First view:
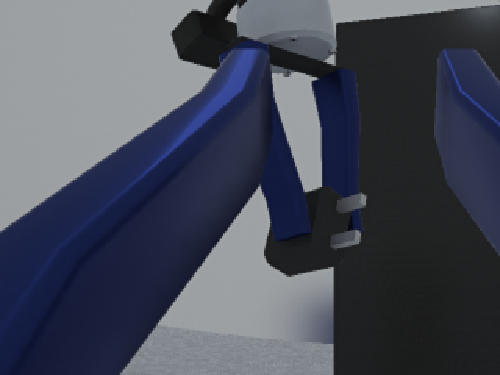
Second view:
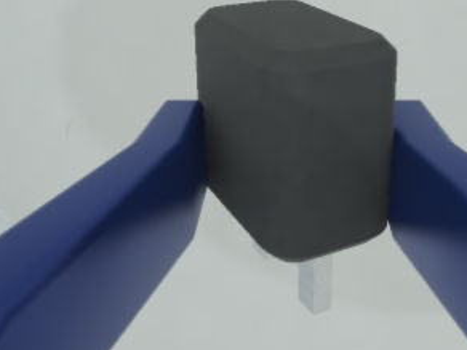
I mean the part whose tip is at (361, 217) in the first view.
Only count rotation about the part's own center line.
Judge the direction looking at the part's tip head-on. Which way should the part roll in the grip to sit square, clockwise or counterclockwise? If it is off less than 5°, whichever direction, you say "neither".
counterclockwise
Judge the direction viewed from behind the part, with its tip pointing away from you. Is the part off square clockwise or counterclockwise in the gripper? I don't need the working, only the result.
counterclockwise
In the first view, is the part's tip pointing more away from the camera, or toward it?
toward
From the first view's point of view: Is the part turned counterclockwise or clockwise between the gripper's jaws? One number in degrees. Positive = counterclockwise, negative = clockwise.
-28
